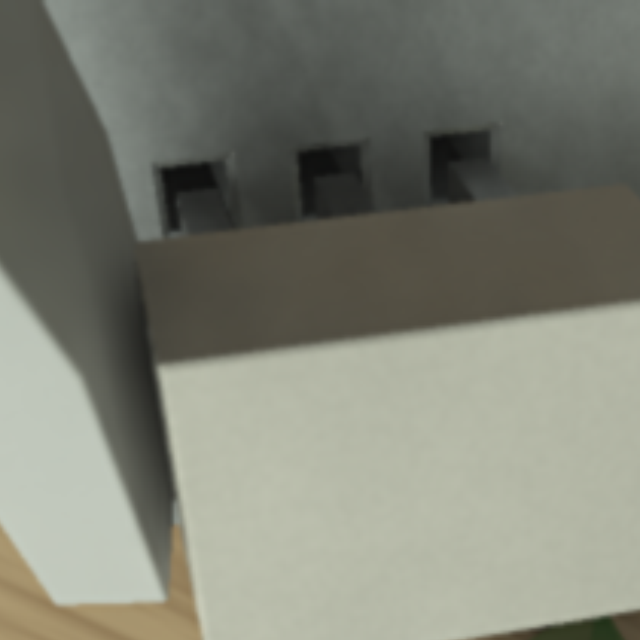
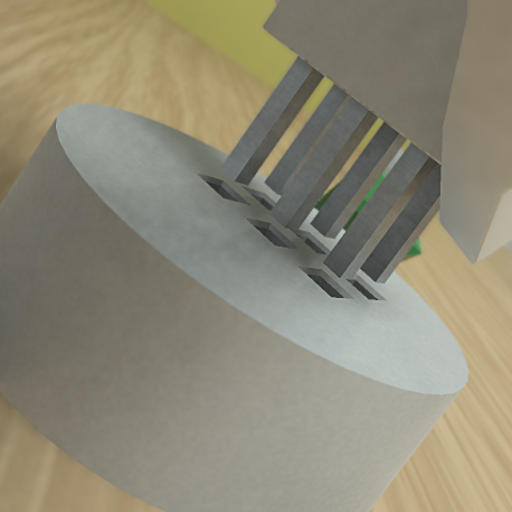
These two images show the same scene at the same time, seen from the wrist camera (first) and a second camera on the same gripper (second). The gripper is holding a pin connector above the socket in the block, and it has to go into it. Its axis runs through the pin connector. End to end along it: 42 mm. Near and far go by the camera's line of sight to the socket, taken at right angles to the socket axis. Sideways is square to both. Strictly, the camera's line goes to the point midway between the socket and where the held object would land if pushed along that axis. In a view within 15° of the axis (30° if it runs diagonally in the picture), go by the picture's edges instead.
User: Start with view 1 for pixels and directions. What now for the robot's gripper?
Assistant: It's lined up and straight, so slide it straight in.
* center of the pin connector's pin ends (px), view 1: [340, 262]
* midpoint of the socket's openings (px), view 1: [337, 249]
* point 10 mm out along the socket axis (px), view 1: [360, 293]
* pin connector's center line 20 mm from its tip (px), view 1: [388, 359]
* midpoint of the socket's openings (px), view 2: [293, 238]
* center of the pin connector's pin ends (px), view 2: [303, 227]
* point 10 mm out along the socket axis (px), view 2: [329, 187]
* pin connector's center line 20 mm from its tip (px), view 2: [377, 124]
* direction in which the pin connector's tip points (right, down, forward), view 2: [-0.59, 0.80, 0.11]
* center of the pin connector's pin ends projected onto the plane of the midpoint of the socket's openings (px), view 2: [295, 239]
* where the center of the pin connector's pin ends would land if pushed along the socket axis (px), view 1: [335, 252]
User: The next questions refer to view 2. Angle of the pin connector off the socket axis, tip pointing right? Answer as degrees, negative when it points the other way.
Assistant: -0.6
